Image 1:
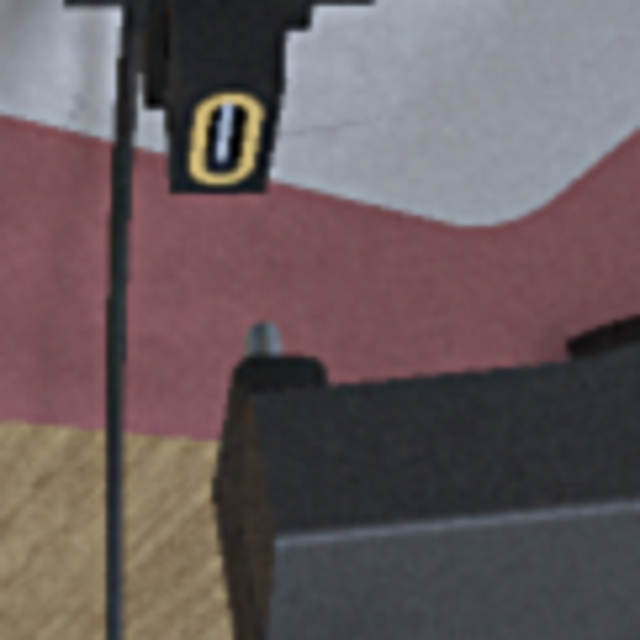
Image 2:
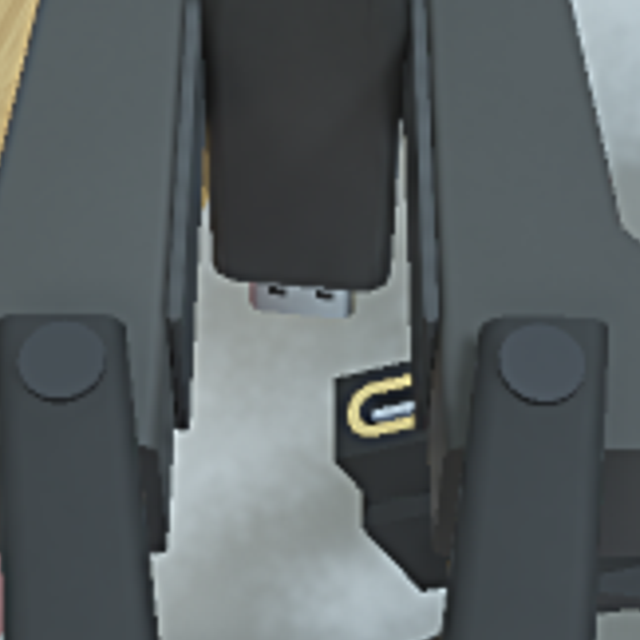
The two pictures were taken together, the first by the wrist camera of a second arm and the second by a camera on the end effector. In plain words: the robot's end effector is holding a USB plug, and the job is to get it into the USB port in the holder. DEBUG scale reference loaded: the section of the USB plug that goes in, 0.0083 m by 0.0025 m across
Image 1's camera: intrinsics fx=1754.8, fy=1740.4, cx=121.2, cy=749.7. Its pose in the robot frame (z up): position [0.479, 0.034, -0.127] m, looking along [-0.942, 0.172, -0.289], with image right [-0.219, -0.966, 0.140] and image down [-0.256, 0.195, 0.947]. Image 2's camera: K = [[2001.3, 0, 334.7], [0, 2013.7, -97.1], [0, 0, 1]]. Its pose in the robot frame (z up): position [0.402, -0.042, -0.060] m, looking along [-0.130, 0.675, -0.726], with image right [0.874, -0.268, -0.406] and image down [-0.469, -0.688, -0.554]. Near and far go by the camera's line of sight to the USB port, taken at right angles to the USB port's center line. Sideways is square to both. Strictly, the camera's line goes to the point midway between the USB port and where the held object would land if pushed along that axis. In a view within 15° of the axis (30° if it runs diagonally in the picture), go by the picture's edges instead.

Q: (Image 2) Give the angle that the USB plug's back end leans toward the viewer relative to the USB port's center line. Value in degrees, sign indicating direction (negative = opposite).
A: +15

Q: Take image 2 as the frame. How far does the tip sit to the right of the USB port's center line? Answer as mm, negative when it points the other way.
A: -1.3

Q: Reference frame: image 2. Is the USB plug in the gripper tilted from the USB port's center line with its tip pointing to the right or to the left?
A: Left

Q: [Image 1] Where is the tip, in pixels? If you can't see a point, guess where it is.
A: (255, 369)

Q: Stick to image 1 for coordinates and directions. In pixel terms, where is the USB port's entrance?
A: (225, 140)

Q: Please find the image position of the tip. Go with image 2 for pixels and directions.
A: (302, 302)

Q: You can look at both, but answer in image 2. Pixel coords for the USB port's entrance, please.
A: (406, 401)

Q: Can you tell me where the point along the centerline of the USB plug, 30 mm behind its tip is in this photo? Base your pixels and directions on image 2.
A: (305, 56)

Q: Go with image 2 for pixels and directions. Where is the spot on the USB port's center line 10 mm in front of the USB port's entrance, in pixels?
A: (358, 343)

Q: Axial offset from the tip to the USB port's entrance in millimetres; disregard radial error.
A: 18.8 mm

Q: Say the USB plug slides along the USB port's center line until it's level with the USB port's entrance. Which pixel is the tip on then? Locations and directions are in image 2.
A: (398, 416)

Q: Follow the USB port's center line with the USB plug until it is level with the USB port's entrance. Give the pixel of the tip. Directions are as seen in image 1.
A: (239, 146)

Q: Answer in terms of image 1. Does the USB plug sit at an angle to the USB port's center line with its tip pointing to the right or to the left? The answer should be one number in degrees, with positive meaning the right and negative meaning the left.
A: -4

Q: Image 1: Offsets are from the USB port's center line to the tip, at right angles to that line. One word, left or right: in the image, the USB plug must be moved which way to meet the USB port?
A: left

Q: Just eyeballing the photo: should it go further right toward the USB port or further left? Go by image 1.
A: It should go further left.
